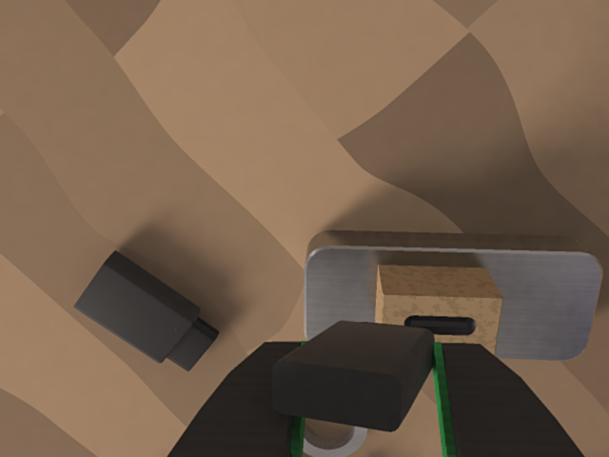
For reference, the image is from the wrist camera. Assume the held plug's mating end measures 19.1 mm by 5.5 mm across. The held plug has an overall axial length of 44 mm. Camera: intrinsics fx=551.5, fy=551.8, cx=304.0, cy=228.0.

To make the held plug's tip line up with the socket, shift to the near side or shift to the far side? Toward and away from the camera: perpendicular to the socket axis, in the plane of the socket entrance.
far side
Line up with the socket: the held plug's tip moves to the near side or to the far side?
far side
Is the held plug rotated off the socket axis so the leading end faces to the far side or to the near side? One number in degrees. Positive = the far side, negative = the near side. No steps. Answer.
21
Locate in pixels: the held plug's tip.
[392, 335]
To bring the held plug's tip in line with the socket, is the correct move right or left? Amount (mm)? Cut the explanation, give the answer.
12.3 mm right
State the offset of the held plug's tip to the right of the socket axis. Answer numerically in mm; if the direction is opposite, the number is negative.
-12.3
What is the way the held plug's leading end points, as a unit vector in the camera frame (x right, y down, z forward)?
[0.37, -0.05, 0.93]
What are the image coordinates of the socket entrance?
[439, 325]
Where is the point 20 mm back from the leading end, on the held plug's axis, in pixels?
[371, 357]
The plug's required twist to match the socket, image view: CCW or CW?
CW
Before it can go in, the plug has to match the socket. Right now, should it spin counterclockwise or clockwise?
clockwise
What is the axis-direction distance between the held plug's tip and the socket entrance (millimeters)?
15.5
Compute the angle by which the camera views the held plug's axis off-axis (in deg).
18
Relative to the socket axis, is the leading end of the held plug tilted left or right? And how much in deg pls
13 degrees right
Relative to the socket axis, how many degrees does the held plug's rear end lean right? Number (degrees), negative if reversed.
-13
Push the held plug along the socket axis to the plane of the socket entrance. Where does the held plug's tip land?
[387, 305]
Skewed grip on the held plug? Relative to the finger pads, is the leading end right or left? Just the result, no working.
right
